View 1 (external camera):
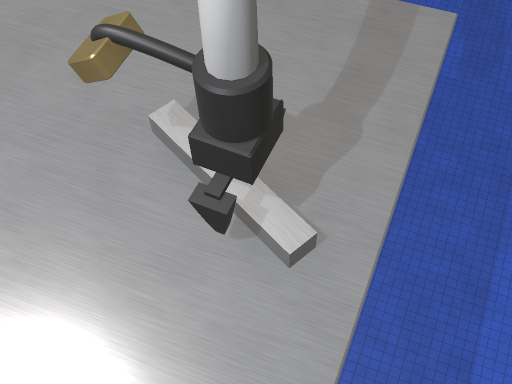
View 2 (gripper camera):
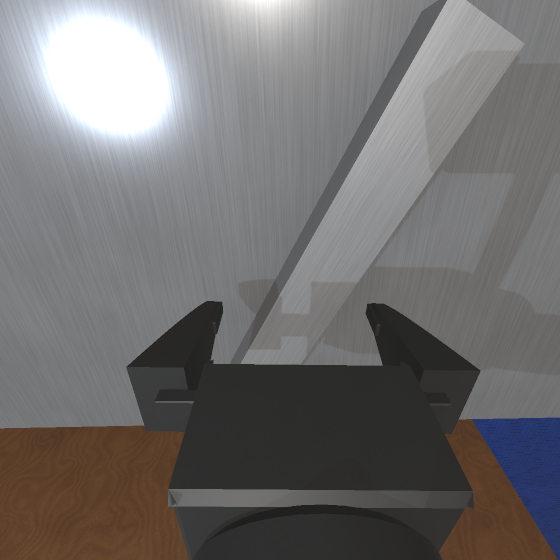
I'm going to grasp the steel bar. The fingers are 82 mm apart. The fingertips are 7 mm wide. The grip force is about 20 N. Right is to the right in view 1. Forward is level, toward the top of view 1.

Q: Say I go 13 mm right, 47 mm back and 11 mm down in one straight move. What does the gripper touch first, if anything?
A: The steel bar
